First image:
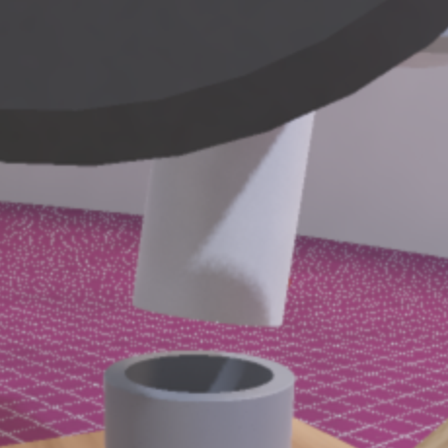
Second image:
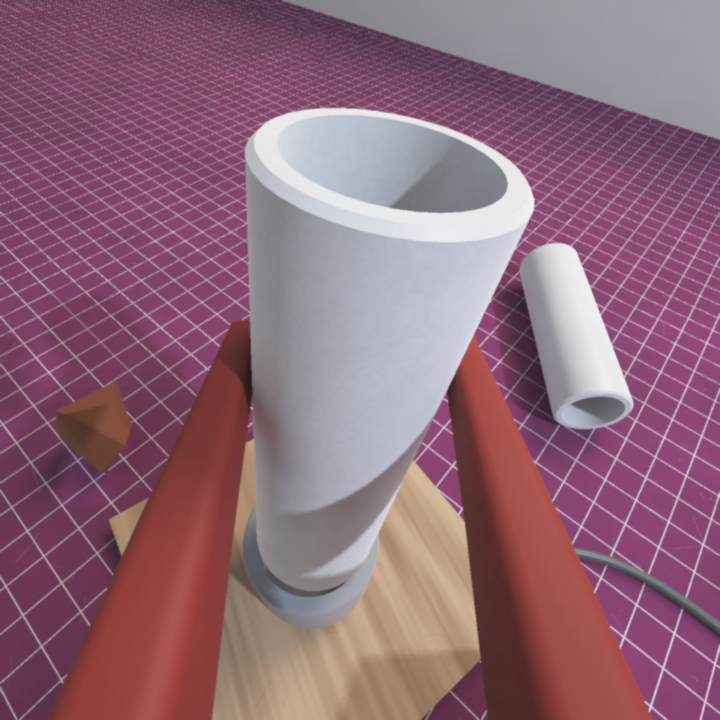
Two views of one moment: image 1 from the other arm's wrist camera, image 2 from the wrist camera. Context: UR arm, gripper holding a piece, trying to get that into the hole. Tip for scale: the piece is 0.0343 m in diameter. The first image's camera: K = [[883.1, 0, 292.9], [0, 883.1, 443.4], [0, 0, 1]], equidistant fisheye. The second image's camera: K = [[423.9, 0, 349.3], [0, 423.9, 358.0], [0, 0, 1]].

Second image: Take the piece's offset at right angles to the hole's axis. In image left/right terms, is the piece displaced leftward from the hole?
No
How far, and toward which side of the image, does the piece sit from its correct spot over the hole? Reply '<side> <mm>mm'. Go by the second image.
right 1.3mm
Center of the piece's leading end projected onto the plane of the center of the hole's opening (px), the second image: (316, 541)
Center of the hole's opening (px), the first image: (199, 372)
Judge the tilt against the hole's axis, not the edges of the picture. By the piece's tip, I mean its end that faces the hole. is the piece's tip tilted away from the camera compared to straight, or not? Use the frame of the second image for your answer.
no
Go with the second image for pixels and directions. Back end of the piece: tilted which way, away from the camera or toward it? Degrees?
Away from the camera, 5°
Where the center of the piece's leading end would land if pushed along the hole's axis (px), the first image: (205, 374)
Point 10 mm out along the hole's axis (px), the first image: (200, 330)
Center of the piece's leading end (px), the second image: (315, 528)
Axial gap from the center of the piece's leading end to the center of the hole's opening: 14.3 mm
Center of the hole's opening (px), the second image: (311, 537)
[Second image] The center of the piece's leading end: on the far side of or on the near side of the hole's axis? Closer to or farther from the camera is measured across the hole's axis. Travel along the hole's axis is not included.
Near side
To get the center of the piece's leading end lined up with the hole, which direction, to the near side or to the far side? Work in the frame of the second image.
Far side
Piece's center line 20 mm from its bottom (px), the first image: (219, 225)
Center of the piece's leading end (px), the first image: (206, 313)
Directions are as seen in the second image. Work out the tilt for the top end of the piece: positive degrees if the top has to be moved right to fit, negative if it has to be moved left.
-6°
